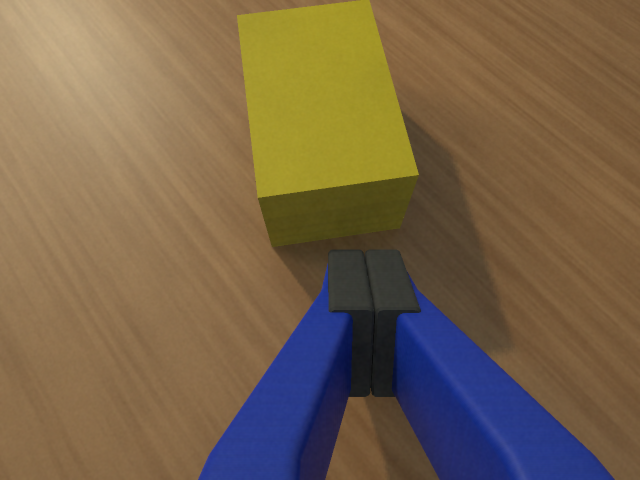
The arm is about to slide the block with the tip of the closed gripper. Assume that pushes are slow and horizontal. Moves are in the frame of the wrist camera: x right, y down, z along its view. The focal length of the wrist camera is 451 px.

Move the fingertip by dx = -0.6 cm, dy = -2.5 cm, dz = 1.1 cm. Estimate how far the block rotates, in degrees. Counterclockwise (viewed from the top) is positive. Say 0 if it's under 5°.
0
